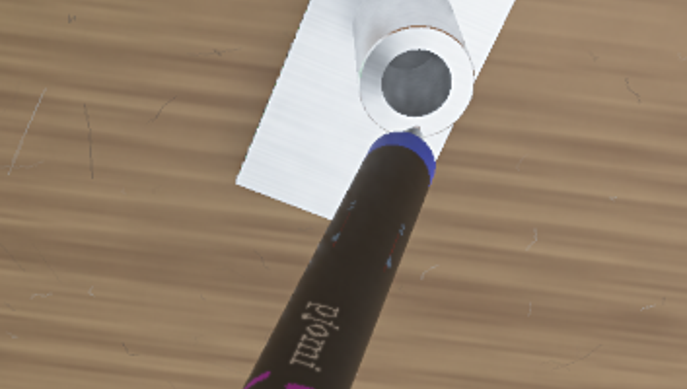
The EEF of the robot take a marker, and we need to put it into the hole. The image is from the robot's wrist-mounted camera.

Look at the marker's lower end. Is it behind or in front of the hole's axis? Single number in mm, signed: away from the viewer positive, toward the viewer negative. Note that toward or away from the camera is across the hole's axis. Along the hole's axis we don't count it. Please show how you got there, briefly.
Leading end at (417, 128), hole at (416, 83)
Gap along the axis ≈ 11.0 mm
Pushed straight in, it lands at (413, 110)
Its miss has a component of 25.7 px away from the viewer
Scale that way ≈ 4.51 px/mm
Offset = 25.7 / 4.51 = 5.7 mm
Final answer: 5.7

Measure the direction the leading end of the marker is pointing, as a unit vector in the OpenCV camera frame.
[0.26, -0.48, 0.84]

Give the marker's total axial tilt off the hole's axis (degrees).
13 degrees
